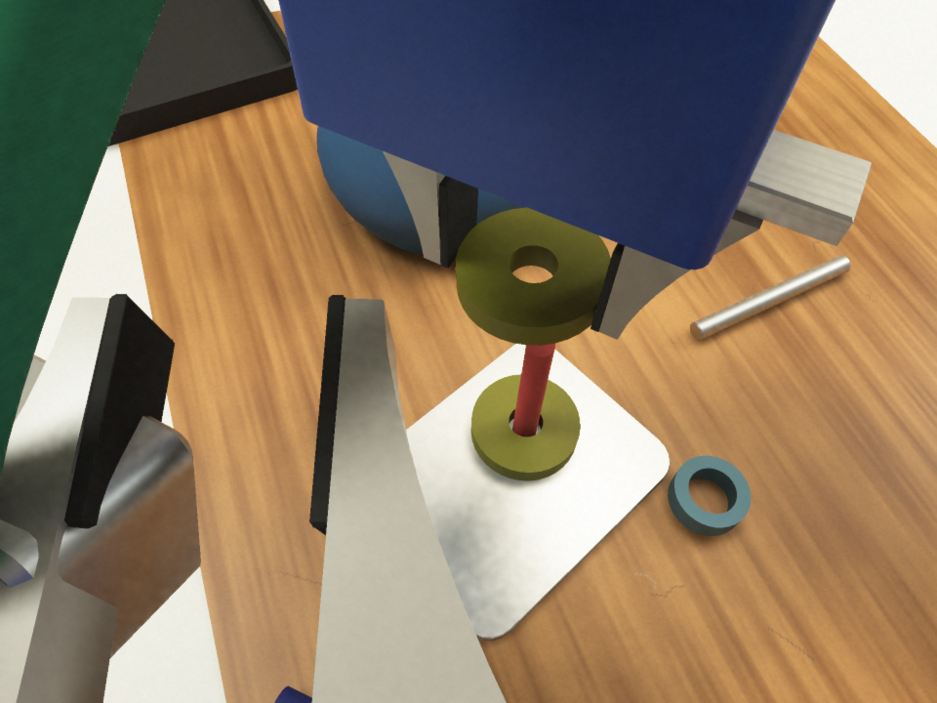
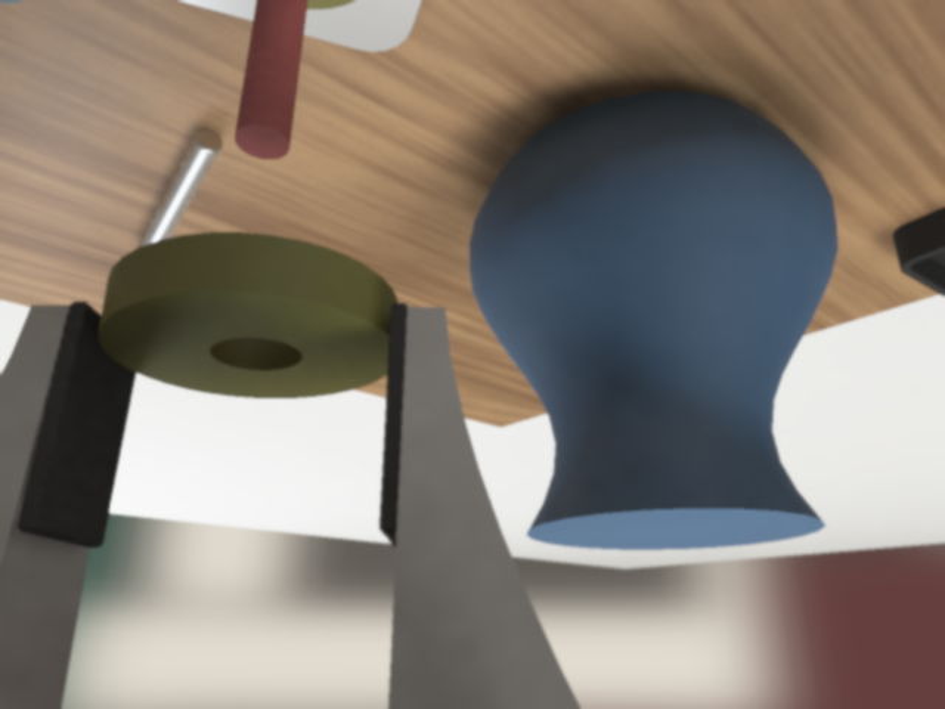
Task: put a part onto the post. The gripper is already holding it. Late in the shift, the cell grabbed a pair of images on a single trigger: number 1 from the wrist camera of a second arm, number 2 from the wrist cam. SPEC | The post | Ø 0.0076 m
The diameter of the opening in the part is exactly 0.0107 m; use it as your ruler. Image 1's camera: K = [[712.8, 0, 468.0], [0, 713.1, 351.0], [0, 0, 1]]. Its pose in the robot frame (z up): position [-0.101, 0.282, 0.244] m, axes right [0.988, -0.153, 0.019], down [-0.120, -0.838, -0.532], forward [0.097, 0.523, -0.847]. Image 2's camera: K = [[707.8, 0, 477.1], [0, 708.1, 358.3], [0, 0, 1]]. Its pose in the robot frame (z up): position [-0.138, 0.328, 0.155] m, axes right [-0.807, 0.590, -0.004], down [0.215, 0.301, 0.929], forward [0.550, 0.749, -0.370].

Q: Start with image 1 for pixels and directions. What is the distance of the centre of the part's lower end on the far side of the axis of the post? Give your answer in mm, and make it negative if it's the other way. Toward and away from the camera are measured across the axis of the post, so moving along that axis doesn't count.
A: -2
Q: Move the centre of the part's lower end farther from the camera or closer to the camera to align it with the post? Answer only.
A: farther
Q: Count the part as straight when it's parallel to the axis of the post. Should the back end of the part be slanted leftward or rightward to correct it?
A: It should be slanted rightward.
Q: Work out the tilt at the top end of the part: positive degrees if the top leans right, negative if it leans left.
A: -2.4°
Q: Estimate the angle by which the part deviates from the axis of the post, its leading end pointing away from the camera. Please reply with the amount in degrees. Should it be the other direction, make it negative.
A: -1.1
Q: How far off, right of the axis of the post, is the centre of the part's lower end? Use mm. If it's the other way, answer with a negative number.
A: -5
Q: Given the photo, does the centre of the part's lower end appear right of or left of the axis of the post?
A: left
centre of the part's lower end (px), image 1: (531,283)
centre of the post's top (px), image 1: (540,344)
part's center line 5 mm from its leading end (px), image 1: (533,269)
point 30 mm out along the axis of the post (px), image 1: (555,271)
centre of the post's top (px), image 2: (262,142)
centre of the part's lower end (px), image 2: (260,303)
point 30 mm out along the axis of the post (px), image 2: (234,337)
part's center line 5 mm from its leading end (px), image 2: (258,340)
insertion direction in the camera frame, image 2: [0.00, -0.93, 0.37]
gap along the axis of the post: 27 mm
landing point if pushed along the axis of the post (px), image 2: (283,127)
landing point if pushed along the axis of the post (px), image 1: (522,347)
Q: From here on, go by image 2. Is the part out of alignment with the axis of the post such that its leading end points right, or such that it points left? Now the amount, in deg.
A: 2.6 degrees left
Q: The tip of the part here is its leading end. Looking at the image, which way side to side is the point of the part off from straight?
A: Left
